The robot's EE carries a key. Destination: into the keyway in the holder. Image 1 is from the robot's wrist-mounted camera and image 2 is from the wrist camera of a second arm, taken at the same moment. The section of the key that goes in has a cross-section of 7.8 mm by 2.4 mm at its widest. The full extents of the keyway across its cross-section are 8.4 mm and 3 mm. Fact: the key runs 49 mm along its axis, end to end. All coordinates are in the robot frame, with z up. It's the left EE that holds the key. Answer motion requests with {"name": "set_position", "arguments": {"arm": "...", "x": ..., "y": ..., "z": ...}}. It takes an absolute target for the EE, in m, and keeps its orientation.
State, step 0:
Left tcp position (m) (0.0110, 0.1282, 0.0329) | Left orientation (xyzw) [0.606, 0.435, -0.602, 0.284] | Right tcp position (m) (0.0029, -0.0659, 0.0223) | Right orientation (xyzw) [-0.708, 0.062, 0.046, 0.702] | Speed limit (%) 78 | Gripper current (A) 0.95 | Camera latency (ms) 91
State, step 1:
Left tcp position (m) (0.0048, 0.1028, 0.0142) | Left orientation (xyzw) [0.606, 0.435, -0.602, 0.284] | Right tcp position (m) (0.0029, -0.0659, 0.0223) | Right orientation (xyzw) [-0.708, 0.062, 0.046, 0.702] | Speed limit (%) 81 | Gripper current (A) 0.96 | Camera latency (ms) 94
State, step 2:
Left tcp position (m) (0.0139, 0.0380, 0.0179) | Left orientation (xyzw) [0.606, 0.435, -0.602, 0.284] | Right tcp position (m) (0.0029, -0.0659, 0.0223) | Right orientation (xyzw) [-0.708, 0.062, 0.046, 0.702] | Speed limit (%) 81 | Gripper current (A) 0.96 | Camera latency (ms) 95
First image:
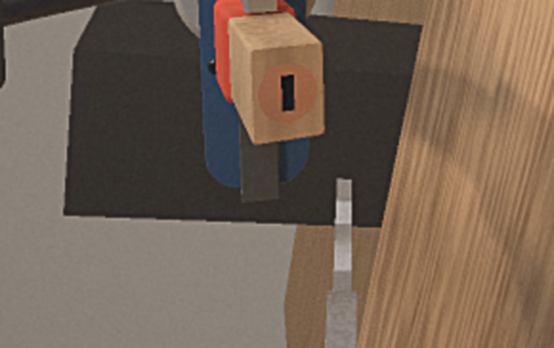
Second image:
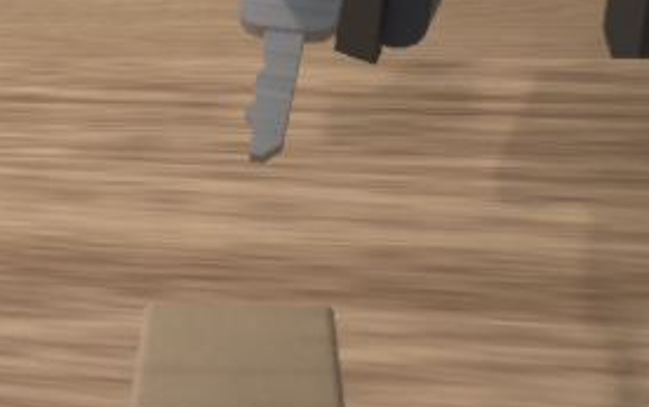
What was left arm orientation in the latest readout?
[0.606, 0.435, -0.602, 0.284]
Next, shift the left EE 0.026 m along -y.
{"name": "set_position", "arguments": {"arm": "left", "x": 0.0139, "y": 0.0120, "z": 0.0179}}
